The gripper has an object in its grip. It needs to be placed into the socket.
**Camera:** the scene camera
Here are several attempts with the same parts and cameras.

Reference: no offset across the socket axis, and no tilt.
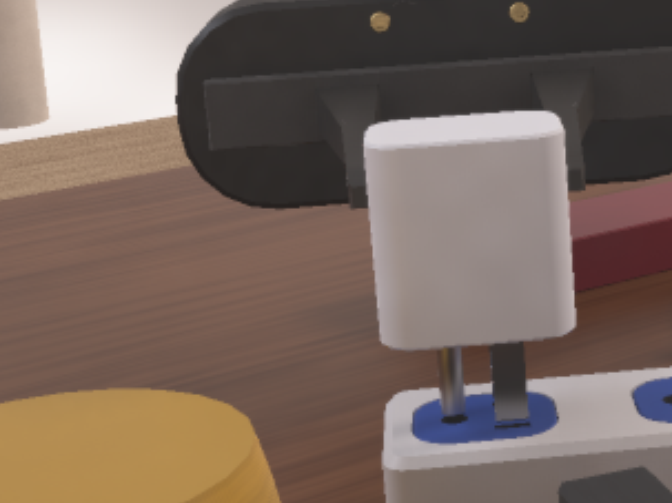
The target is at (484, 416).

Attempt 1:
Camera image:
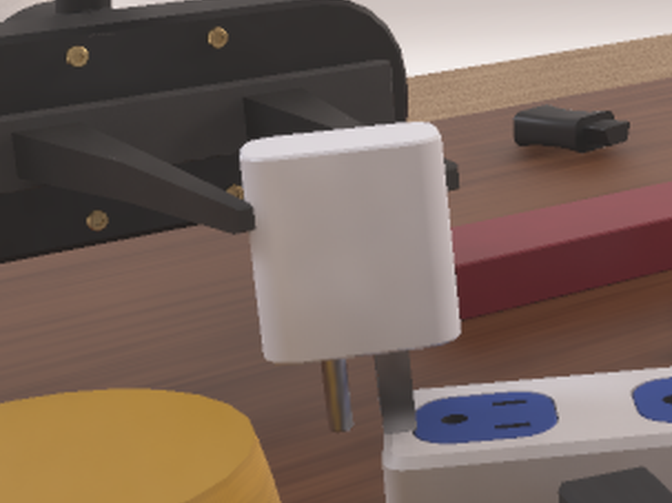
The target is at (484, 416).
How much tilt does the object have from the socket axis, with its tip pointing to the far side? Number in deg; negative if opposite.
-2.3
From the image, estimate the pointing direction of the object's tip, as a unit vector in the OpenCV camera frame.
[0.08, 0.98, 0.18]
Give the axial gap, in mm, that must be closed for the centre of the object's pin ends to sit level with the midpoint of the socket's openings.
0 mm

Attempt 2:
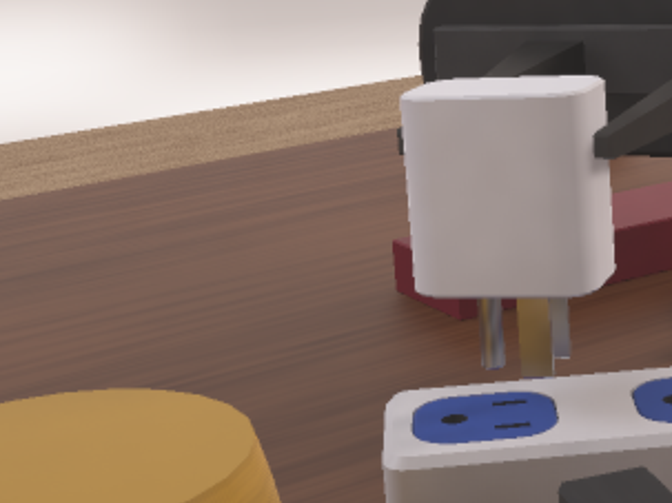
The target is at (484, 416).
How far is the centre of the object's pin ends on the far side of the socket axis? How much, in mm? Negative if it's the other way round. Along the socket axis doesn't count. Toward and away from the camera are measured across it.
7
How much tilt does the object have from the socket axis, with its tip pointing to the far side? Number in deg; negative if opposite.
-2.1
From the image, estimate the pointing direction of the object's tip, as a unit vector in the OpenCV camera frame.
[0.06, 0.98, 0.18]
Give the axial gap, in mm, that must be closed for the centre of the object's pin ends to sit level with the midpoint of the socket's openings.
7 mm

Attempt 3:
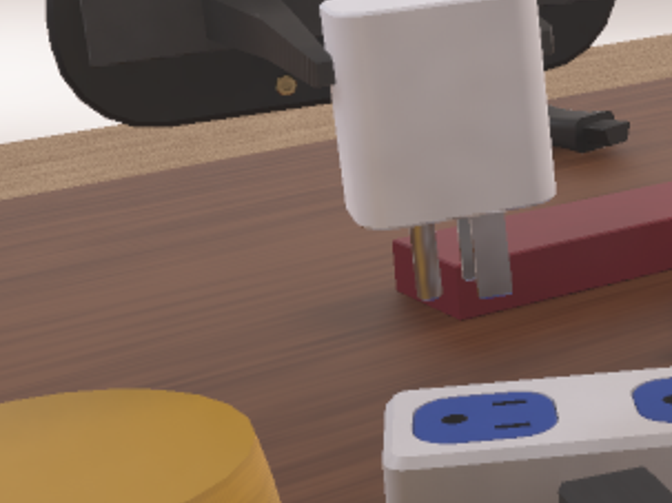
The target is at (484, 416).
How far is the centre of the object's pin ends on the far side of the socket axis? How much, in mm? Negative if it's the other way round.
-6
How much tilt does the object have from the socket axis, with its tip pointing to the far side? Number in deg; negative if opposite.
1.3
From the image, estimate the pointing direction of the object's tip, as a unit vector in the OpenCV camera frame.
[0.09, 0.97, 0.24]
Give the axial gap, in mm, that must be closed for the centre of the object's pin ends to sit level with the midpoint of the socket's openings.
27 mm

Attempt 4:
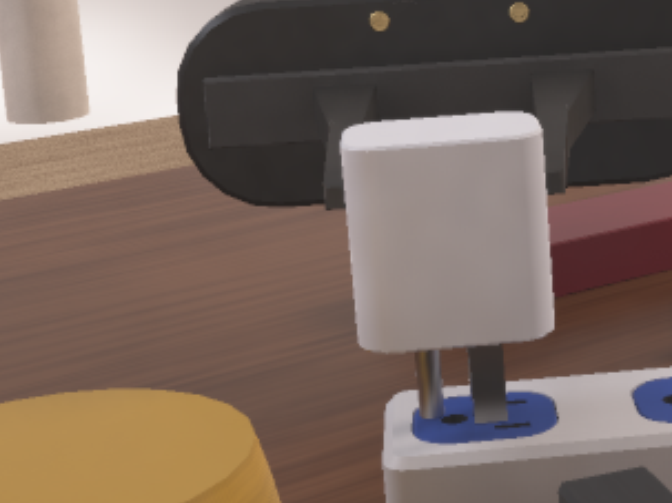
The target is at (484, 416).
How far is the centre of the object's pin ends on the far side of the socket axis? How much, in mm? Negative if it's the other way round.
-1
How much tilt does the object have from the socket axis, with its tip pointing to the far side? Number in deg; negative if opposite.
0.0
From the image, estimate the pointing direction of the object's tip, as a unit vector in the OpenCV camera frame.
[0.06, 0.98, 0.21]
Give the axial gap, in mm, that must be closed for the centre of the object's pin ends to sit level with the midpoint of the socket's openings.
1 mm

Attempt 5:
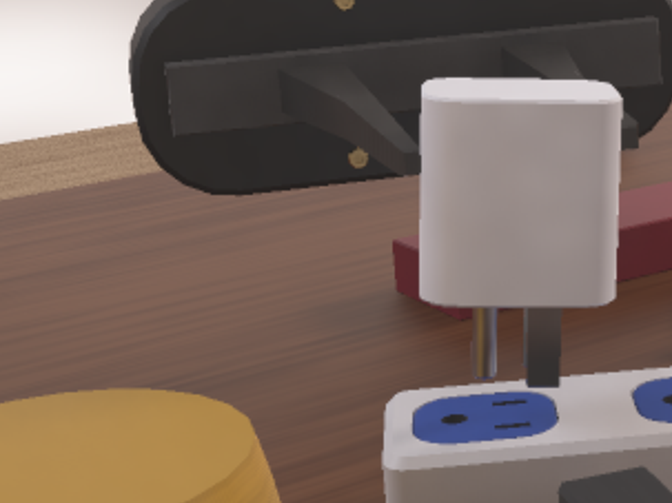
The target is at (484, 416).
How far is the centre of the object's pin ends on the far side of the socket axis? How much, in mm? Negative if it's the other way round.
-1
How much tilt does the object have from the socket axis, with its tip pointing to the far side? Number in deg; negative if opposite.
-0.6
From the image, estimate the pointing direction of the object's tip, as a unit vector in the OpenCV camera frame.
[-0.03, 0.98, 0.20]
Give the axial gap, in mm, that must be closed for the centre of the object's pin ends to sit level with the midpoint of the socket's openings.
8 mm

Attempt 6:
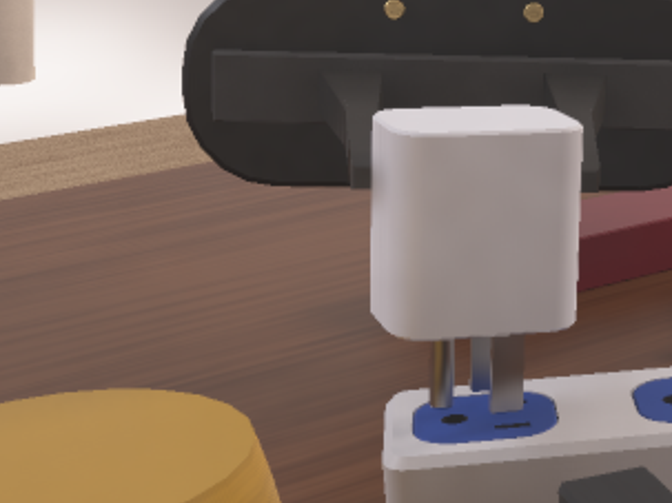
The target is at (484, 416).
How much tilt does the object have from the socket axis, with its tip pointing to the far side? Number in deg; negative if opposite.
-0.1
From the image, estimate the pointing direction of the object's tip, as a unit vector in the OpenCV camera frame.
[-0.04, 0.98, 0.20]
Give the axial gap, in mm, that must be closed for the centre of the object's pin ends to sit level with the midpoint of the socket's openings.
3 mm

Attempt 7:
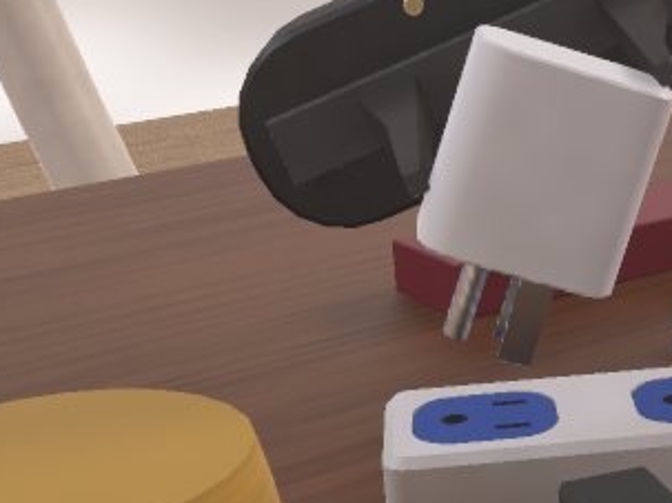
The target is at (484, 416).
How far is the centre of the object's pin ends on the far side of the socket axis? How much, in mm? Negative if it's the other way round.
-10
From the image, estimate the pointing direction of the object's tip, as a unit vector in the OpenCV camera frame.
[-0.31, 0.94, 0.18]
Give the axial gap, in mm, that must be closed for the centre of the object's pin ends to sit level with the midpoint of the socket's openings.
18 mm
